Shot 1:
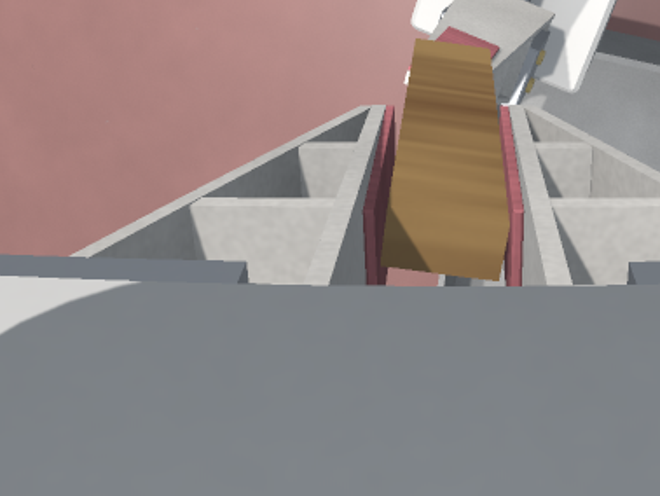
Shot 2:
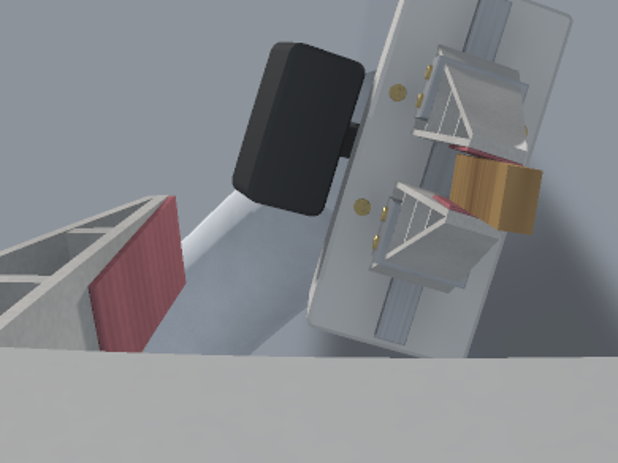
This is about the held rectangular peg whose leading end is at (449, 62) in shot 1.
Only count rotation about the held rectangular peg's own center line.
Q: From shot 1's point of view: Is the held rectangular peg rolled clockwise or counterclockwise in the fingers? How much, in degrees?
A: clockwise, 8°
